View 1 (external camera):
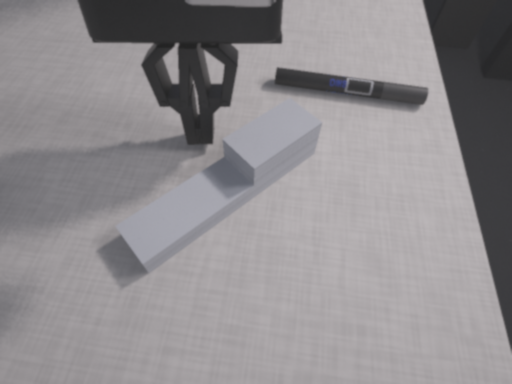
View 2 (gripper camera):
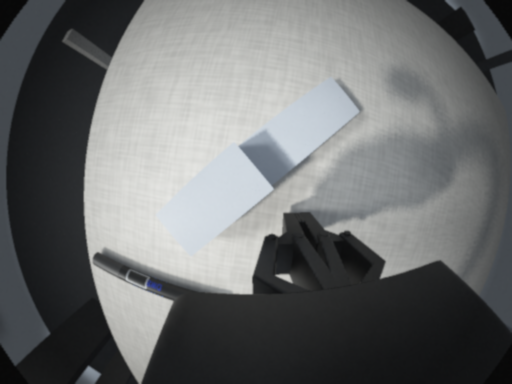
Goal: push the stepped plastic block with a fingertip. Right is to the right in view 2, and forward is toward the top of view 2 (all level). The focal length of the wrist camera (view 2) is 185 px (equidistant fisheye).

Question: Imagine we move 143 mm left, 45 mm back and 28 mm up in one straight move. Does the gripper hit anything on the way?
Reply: Yes

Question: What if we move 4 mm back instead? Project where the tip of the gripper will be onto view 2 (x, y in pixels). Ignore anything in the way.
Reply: [295, 230]

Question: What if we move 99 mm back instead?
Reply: [287, 319]
